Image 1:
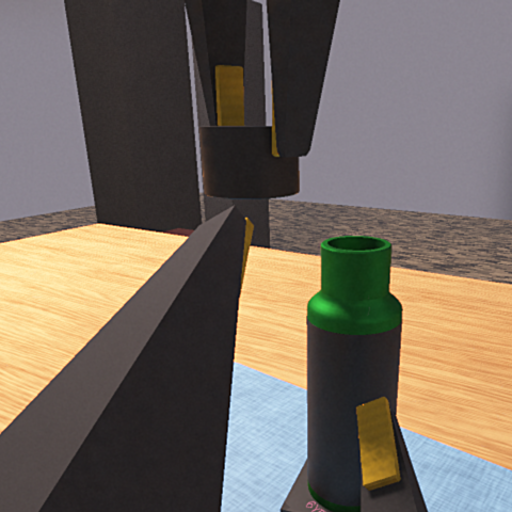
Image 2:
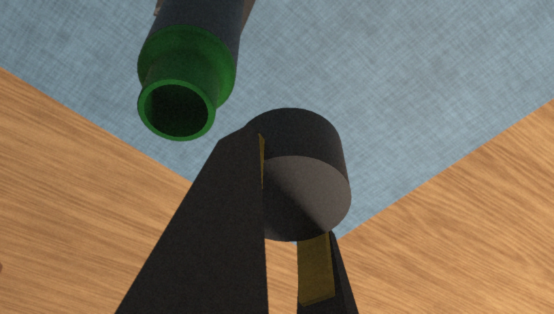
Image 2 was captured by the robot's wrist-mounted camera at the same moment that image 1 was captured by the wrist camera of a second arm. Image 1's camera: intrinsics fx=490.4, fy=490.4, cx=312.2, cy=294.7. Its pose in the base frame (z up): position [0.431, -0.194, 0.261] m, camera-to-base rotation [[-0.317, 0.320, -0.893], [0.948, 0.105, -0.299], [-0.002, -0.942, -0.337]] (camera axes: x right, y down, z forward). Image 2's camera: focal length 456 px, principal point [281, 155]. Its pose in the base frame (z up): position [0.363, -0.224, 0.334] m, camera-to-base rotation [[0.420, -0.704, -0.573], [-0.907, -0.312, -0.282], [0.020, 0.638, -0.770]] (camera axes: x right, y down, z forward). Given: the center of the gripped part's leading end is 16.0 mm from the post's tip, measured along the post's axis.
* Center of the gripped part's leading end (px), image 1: [252, 192]
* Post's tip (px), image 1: [356, 243]
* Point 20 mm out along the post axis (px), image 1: [358, 178]
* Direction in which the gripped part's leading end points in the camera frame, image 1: [0.00, 0.94, 0.34]
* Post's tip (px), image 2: [176, 111]
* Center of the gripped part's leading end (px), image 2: [288, 151]
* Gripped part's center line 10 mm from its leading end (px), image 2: [289, 177]
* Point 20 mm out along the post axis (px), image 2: [163, 156]
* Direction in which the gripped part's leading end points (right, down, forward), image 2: [-0.02, -0.64, 0.77]
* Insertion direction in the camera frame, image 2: [-0.02, -0.64, 0.77]
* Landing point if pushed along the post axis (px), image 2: [286, 116]
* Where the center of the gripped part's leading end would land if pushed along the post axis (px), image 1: [254, 244]
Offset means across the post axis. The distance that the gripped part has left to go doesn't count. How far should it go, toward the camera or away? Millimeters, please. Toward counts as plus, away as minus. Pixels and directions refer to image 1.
-1 mm
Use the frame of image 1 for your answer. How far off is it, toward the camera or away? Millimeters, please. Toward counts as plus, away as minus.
+1 mm
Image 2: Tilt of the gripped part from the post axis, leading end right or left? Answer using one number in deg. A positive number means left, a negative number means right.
0
